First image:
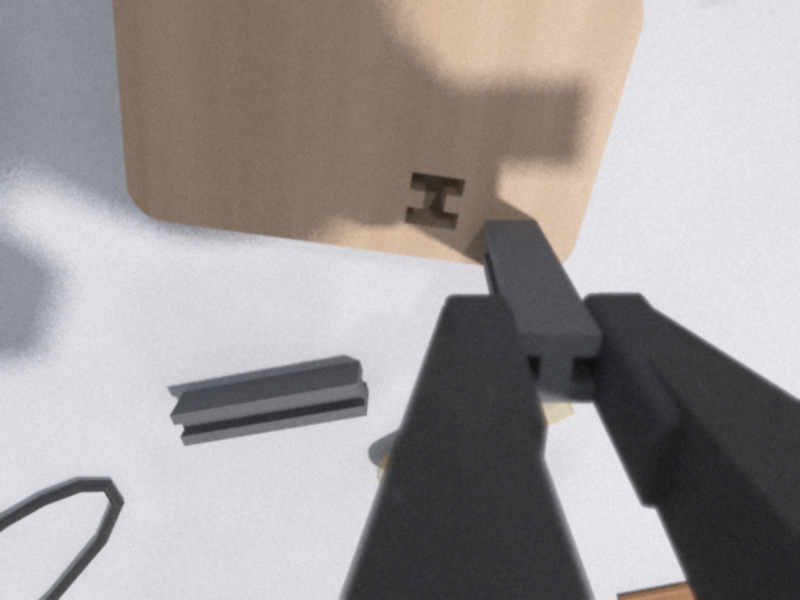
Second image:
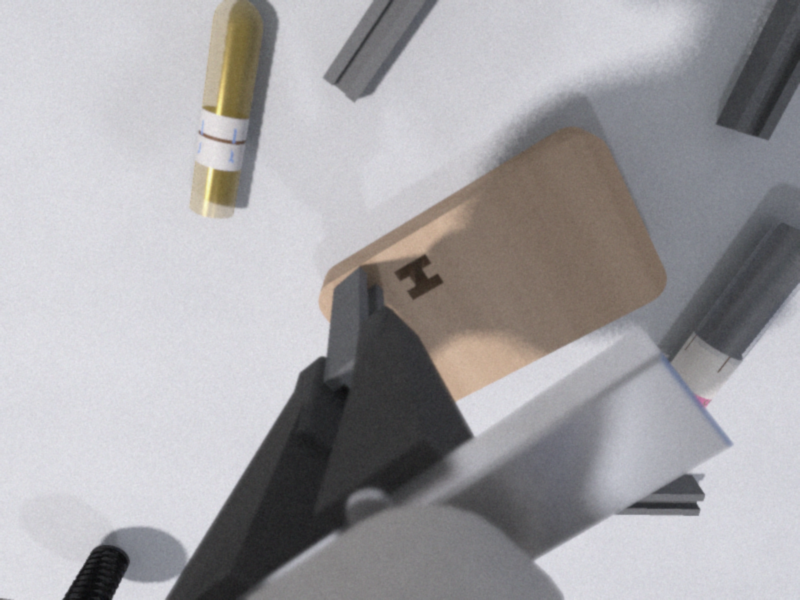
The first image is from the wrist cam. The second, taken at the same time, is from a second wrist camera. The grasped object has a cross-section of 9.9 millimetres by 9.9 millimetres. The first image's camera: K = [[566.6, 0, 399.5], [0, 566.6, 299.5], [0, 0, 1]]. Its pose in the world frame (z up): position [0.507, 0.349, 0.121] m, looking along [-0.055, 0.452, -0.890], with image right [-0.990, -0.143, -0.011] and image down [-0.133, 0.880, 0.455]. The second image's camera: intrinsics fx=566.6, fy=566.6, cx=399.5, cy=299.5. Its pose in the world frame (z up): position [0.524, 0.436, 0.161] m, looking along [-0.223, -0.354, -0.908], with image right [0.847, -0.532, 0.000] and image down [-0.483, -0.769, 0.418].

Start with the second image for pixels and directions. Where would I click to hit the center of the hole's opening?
(418, 277)
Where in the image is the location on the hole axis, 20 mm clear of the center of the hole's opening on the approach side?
(421, 308)
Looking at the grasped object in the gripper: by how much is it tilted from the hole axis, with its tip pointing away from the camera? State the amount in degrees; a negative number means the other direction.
0
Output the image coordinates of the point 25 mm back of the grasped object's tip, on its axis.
(358, 331)
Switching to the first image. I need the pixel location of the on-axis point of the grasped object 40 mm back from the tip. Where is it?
(544, 339)
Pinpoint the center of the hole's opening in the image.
(434, 201)
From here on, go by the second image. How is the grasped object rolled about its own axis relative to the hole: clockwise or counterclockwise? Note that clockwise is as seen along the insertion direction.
Counterclockwise
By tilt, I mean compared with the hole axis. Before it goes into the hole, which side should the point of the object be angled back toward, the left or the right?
It should be angled back toward the right.
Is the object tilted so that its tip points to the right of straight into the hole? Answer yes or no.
no
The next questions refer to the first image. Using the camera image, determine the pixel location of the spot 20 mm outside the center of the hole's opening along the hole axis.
(439, 238)
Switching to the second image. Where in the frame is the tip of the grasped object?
(358, 289)
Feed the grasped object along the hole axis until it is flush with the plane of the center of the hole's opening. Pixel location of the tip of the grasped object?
(358, 288)
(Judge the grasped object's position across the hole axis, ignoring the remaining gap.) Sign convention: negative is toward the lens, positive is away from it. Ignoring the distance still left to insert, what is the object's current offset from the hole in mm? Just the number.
4.2
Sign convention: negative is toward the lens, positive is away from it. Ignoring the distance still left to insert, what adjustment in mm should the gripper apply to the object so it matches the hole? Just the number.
-4.2
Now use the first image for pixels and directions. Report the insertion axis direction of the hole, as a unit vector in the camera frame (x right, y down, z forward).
[0.01, -0.46, 0.89]
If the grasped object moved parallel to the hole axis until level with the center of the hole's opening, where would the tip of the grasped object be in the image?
(508, 242)
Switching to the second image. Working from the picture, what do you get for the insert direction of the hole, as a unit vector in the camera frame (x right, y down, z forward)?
[0.00, -0.42, 0.91]
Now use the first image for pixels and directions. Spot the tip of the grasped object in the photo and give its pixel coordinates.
(509, 244)
